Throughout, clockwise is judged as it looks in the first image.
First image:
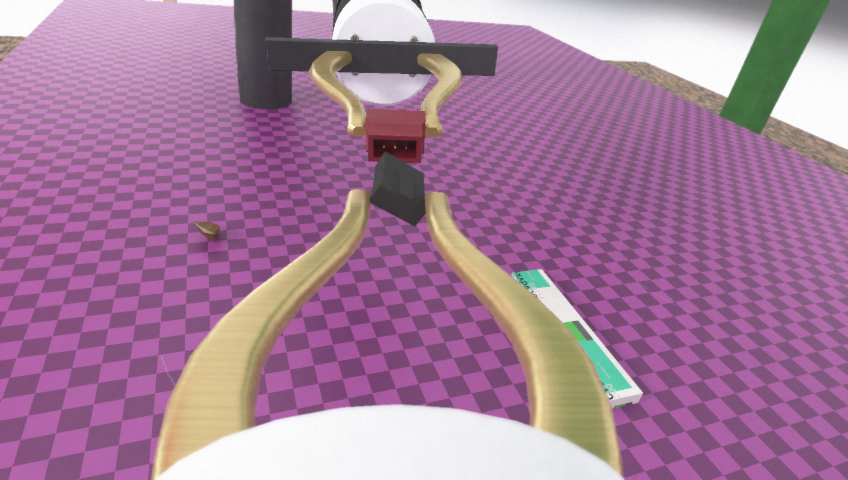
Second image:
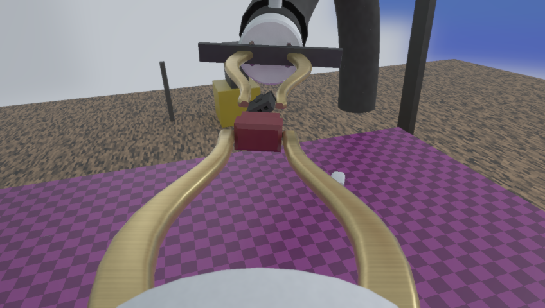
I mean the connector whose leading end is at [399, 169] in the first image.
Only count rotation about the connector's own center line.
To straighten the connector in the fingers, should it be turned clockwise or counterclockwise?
Counterclockwise
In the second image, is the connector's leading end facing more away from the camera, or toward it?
Toward
